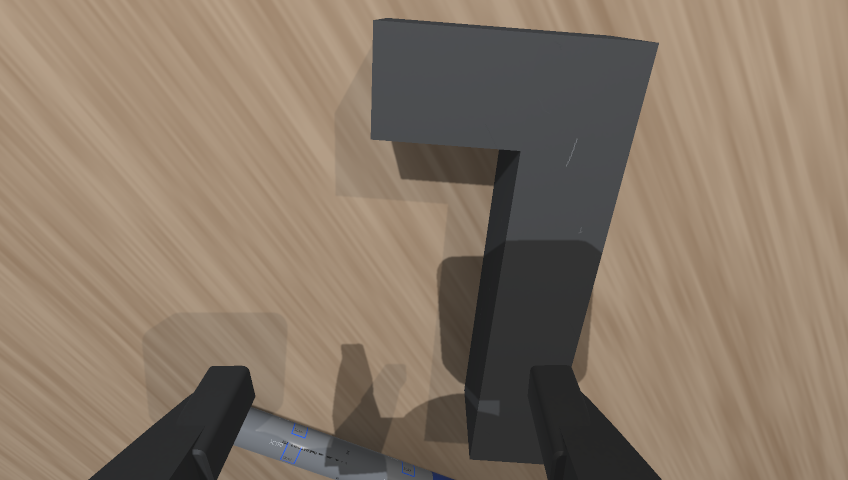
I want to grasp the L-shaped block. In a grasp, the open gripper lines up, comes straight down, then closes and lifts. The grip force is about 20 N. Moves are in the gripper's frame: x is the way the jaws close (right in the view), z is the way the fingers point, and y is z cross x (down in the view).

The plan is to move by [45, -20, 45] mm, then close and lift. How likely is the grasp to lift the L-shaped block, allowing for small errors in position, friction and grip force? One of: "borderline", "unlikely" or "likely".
borderline

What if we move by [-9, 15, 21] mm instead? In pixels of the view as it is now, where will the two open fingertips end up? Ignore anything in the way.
[257, 368] and [474, 368]
